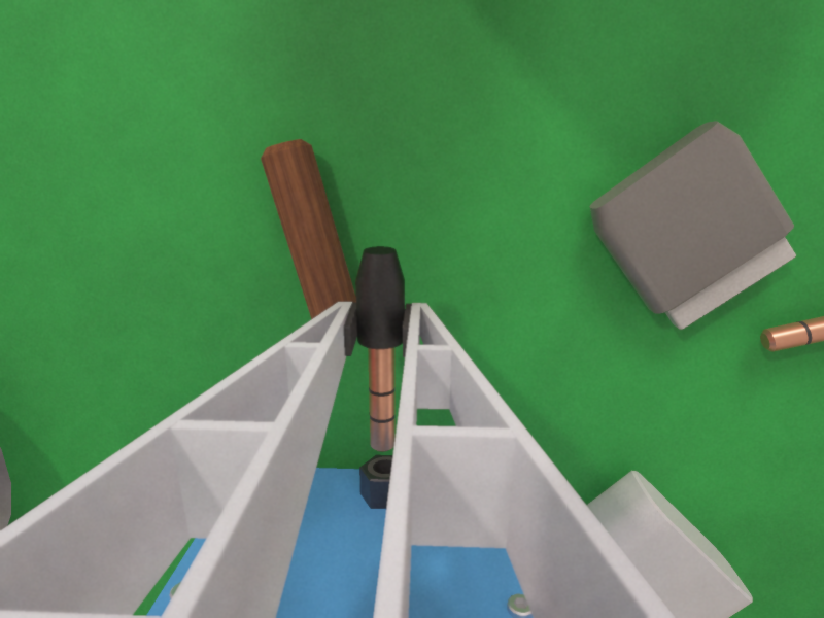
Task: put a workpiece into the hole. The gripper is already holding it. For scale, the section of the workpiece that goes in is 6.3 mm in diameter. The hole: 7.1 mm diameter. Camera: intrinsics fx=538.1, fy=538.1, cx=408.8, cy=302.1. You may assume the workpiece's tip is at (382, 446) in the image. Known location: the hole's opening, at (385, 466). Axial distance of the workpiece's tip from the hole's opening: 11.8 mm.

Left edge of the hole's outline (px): (372, 467)
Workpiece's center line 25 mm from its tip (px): (381, 358)
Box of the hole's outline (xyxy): [372, 459, 398, 474]
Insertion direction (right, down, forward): [0.00, 0.96, 0.27]
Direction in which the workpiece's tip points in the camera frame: [0.00, 0.93, 0.36]
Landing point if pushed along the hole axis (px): (383, 486)

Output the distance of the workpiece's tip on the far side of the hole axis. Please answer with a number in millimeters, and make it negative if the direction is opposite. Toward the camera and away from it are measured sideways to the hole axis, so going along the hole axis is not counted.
-9.3

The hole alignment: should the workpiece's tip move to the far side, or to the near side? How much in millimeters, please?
Far side, 9.3 mm

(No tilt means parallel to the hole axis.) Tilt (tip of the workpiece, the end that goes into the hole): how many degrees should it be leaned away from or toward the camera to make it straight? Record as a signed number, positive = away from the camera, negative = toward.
-5°
